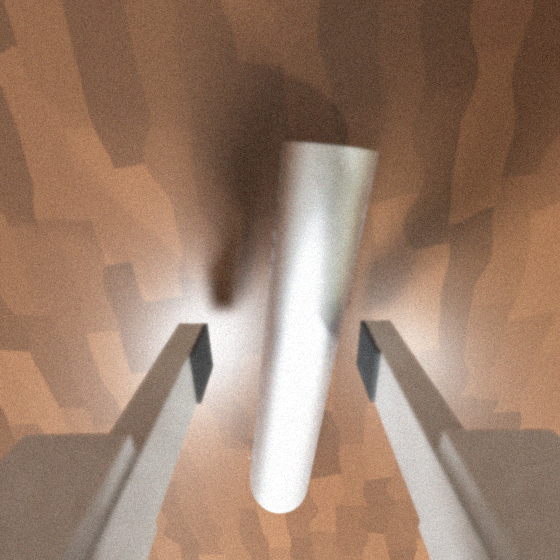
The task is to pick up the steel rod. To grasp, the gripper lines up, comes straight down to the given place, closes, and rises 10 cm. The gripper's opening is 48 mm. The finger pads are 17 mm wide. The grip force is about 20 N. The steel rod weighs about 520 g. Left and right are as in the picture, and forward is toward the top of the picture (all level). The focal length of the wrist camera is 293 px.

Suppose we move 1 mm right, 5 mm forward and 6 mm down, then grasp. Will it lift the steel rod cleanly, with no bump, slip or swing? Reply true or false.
true
